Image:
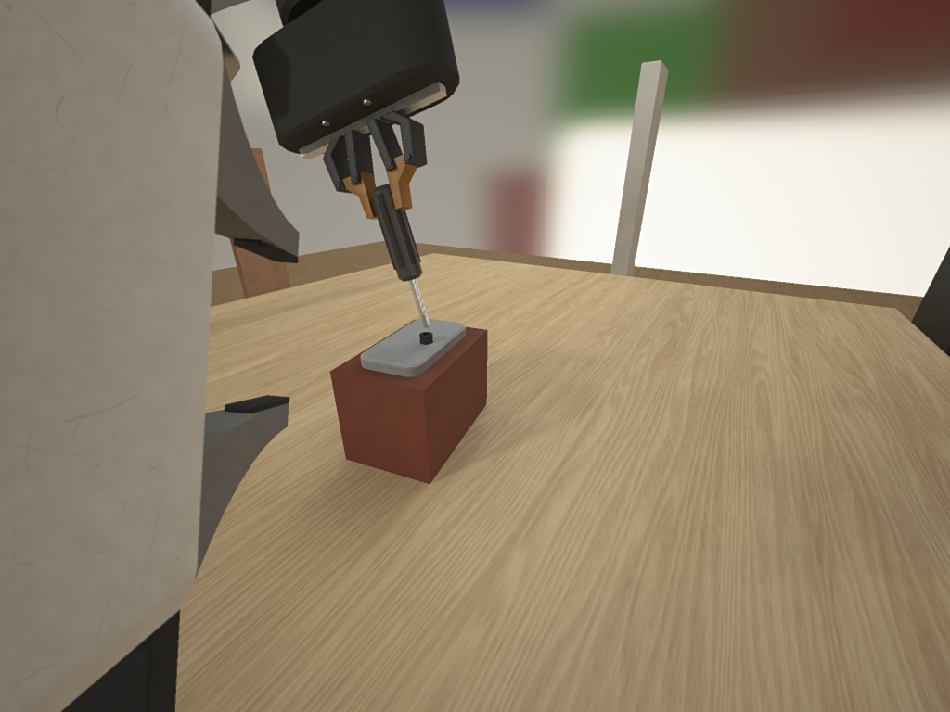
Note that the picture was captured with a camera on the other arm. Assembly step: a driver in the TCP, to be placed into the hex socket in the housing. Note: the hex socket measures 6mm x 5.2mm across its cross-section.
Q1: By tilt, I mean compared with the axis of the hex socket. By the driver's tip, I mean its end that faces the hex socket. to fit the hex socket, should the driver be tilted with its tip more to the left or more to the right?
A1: left
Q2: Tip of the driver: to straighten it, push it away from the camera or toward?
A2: Away
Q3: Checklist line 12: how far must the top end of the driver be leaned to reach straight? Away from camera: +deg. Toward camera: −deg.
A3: -8.9°
